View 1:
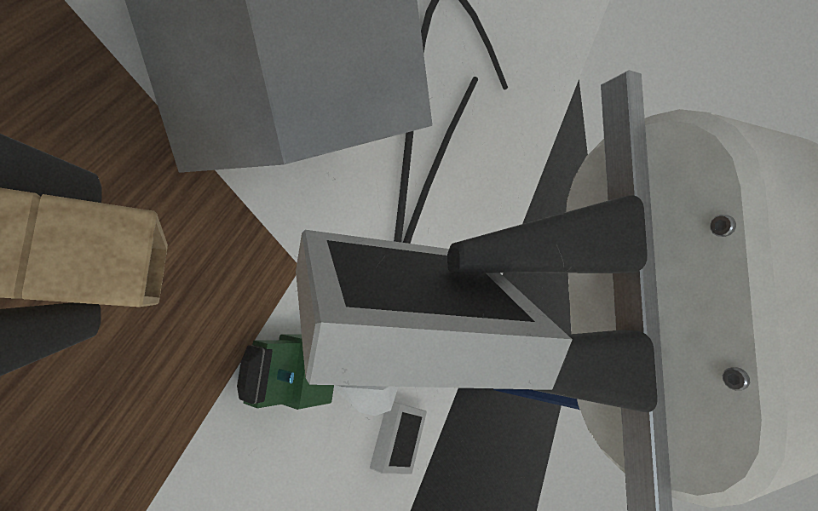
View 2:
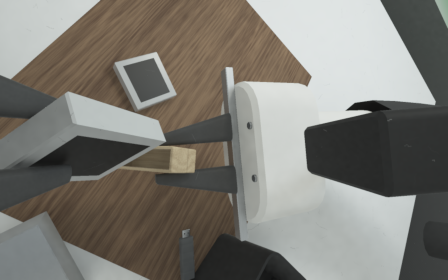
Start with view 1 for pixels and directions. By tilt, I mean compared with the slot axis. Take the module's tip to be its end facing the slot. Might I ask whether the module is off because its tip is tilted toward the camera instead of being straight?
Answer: No
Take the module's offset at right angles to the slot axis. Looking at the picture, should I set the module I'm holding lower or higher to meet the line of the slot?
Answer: higher
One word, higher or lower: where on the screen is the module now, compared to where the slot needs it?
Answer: lower
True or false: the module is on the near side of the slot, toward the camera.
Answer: True
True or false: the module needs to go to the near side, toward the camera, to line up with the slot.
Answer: False
